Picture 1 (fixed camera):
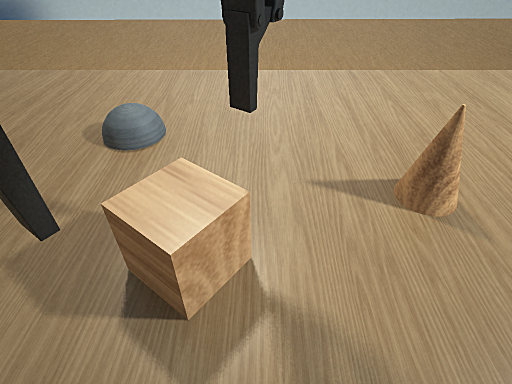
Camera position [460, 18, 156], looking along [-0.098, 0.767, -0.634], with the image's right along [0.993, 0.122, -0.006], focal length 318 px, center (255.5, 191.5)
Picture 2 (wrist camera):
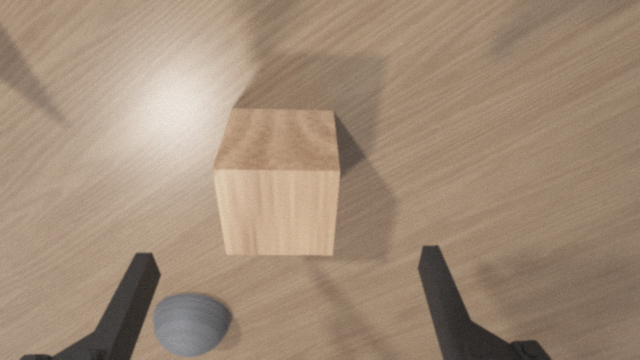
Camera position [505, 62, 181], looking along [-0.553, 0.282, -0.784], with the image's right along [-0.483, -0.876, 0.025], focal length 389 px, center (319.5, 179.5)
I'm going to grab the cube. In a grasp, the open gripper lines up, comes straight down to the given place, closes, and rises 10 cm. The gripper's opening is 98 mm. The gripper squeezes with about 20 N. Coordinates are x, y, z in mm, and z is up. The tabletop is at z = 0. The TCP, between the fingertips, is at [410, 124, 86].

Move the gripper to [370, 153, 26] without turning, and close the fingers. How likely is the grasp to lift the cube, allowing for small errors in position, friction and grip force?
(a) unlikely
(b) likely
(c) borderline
a

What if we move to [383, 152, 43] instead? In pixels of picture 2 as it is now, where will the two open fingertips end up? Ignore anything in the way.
[178, 245] and [368, 240]

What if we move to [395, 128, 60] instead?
[191, 240] and [409, 235]
